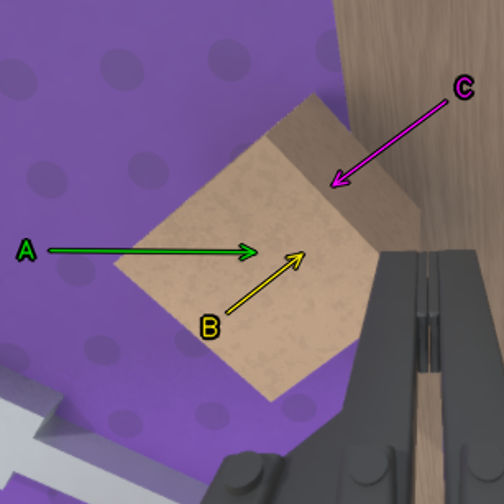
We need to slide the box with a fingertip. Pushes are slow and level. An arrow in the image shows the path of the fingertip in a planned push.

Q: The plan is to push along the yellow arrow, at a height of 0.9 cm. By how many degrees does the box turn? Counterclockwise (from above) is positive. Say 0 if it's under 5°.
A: 32
